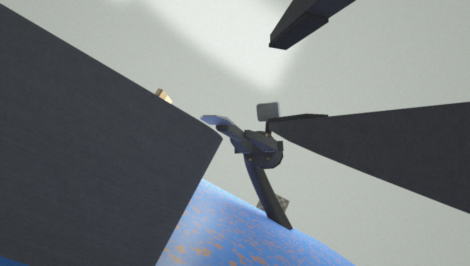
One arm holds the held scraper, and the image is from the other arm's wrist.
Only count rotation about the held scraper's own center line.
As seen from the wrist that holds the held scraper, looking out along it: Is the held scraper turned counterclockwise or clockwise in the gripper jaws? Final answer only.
counterclockwise
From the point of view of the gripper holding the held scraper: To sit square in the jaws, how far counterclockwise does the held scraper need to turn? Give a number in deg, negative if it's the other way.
-7
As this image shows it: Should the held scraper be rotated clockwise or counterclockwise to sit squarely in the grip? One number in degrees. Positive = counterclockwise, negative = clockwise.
7
